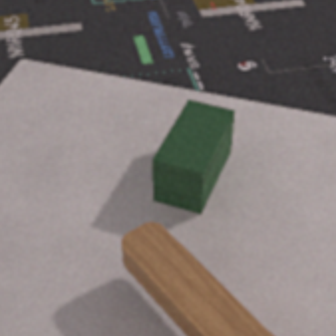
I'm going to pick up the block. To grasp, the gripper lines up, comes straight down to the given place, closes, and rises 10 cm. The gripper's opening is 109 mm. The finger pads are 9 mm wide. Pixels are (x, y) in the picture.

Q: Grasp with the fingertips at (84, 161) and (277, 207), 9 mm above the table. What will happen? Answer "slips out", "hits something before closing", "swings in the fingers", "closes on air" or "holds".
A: holds
